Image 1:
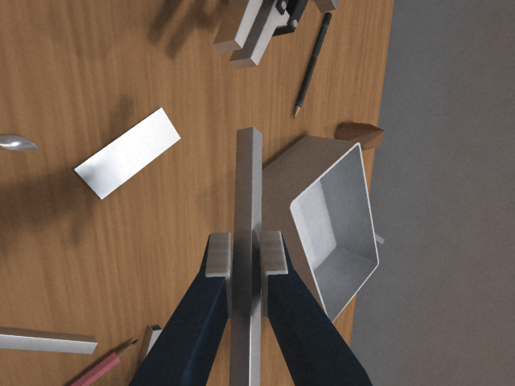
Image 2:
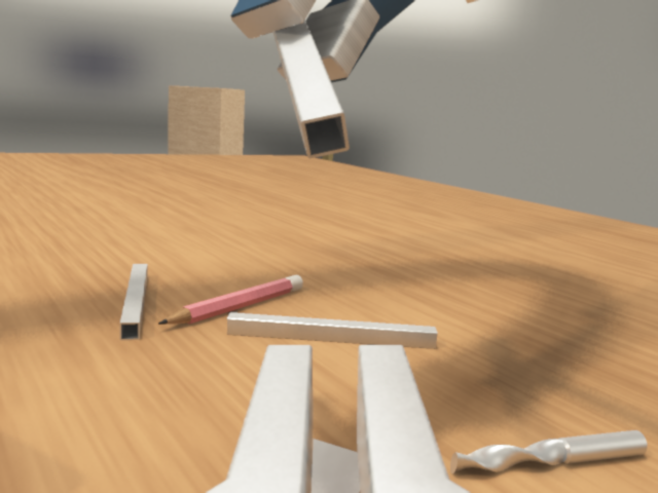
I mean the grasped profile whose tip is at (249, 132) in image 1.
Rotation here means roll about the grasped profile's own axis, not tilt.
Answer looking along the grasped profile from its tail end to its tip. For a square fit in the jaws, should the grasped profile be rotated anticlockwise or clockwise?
clockwise
